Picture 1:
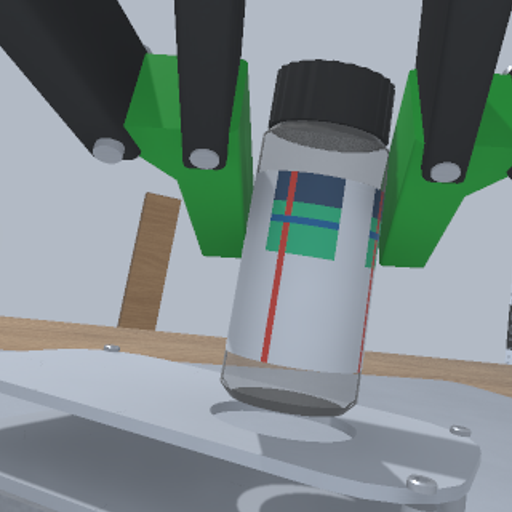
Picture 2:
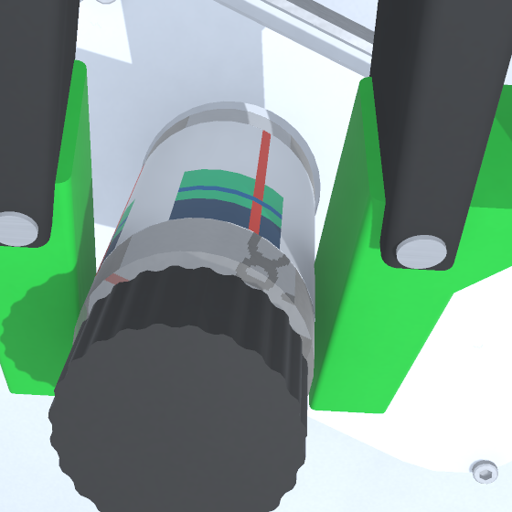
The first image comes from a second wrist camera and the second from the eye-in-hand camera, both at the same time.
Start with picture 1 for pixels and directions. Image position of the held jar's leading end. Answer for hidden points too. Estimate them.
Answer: (286, 400)
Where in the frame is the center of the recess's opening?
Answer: (283, 419)
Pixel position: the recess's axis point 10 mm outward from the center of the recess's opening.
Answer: (291, 365)
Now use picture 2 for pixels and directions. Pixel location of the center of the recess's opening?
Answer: (229, 188)
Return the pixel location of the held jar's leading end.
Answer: (228, 187)
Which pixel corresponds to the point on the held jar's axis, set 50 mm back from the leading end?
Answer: (192, 357)
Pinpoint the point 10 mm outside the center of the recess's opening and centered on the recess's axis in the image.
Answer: (224, 213)
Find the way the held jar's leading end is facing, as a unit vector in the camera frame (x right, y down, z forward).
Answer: [0.12, -0.42, 0.90]
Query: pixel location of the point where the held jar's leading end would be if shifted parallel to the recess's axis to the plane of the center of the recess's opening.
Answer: (229, 178)
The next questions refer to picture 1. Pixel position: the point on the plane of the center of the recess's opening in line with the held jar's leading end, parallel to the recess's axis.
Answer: (283, 421)
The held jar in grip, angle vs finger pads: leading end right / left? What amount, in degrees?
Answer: left, 6°
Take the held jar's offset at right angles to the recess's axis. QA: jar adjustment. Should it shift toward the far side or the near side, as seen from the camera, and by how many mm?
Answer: Far side, 1.7 mm
